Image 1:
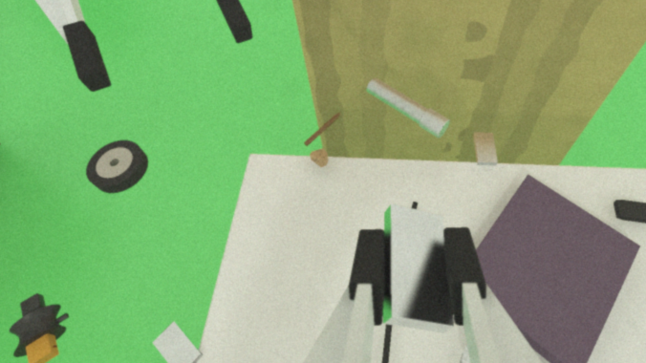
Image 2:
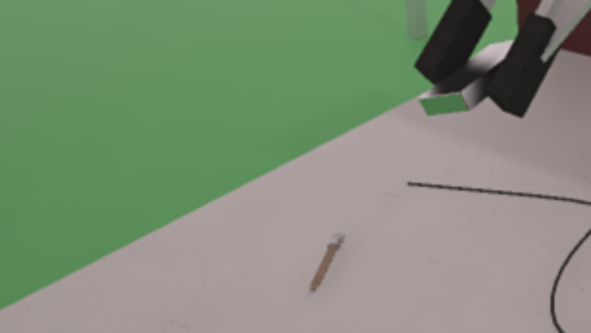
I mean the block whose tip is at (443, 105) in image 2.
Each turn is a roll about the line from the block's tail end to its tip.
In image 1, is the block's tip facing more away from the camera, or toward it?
Away

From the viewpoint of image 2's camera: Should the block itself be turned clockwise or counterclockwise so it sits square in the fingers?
Clockwise

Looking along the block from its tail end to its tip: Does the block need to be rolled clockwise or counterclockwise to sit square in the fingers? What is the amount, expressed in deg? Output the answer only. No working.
26° counterclockwise
